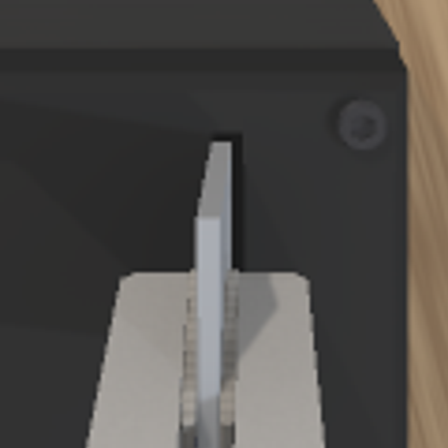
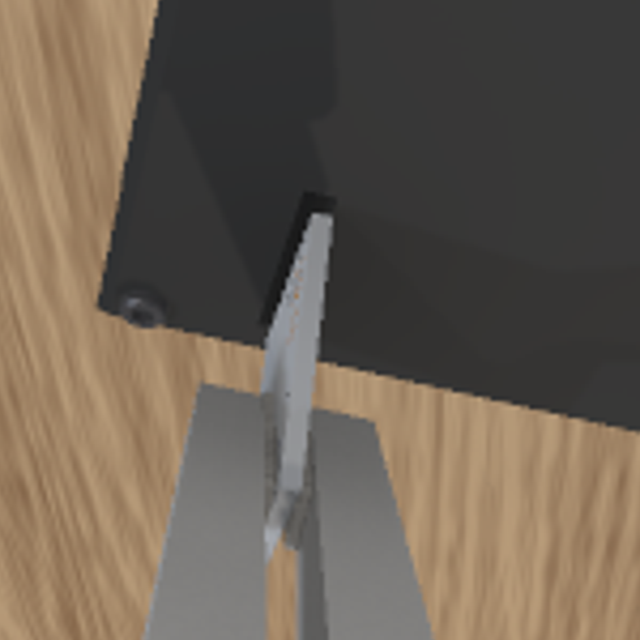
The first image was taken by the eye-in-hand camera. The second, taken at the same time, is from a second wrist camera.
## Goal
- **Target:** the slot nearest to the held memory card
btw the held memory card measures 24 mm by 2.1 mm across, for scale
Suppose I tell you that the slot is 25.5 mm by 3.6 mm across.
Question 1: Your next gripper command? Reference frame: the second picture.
It's lined up and straight, so push it straight in.
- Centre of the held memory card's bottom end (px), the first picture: (221, 249)
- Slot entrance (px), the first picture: (227, 245)
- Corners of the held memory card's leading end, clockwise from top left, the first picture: (212, 141), (231, 141), (231, 356), (212, 356)
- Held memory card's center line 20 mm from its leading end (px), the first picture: (214, 308)
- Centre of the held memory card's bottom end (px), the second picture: (298, 278)
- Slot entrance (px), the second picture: (295, 265)
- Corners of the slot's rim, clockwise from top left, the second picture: (304, 190), (338, 198), (288, 331), (257, 325)
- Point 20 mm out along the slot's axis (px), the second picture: (275, 422)
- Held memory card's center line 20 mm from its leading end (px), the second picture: (278, 439)
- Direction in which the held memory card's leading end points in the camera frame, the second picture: [0.17, -0.73, 0.67]
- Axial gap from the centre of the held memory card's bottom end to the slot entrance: 2 mm
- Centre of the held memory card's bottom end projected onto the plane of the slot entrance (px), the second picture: (300, 266)
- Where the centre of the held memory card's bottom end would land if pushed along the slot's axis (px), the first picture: (222, 244)

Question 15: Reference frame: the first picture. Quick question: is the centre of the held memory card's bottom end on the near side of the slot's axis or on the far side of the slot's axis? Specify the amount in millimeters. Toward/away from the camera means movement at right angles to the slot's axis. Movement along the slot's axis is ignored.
0 mm
